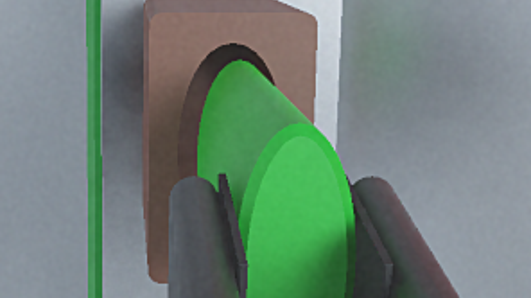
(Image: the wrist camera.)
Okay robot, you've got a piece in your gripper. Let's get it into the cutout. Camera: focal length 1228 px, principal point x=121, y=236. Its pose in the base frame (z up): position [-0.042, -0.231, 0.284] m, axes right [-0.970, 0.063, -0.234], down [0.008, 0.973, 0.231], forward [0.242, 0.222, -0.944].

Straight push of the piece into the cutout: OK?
Yes. It's lined up and straight, so guide it straight in.

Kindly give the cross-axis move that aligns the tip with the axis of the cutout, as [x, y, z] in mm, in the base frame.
[0.8, -0.3, 0.2]

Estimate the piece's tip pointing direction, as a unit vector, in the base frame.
[0.23, -0.02, -0.97]

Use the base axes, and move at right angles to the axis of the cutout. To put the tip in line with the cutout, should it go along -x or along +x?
+x

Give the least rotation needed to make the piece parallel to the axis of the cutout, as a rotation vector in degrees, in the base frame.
[0, 0, 0]

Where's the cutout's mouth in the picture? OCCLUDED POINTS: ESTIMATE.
x=230, y=151

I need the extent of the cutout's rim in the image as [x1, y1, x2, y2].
[177, 45, 284, 254]

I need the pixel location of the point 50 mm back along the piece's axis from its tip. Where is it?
x=272, y=222

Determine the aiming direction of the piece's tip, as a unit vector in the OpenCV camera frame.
[0.00, -0.24, 0.97]

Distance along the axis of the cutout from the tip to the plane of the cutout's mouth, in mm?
Can't tell exactly when looking along the axis: about 0 to 20 mm. A side view would help.

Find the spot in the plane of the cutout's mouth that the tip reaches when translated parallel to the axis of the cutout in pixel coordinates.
x=236, y=153
